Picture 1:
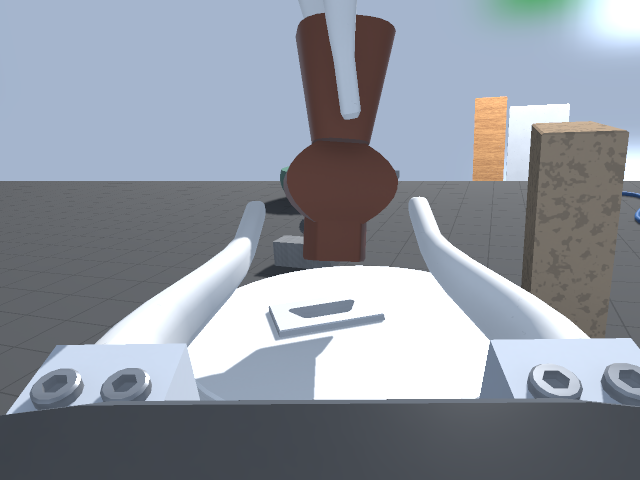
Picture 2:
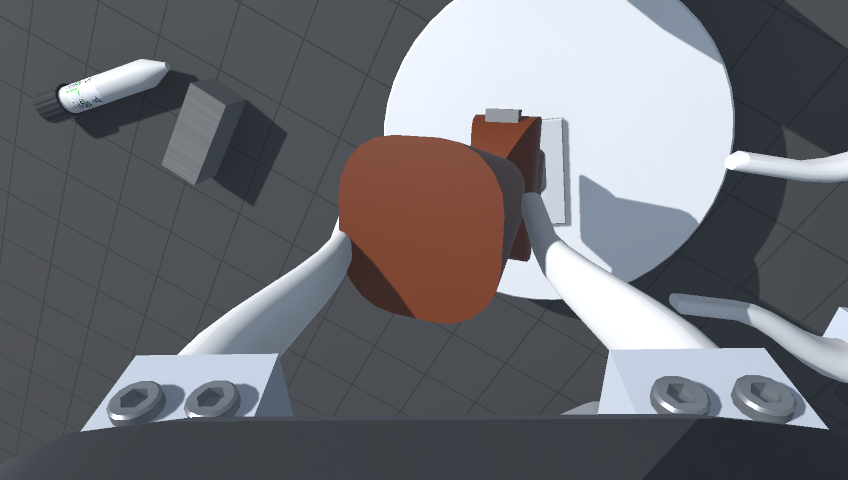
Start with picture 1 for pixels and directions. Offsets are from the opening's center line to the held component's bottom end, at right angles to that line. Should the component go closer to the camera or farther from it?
Closer
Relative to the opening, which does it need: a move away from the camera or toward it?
toward
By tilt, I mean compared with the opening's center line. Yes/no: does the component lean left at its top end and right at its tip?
no
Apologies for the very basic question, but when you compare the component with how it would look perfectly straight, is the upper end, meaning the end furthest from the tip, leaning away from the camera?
Yes
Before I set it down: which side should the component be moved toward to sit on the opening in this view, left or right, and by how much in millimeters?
Left, 4.8 millimeters
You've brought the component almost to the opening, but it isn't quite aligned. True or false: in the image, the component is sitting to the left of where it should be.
False
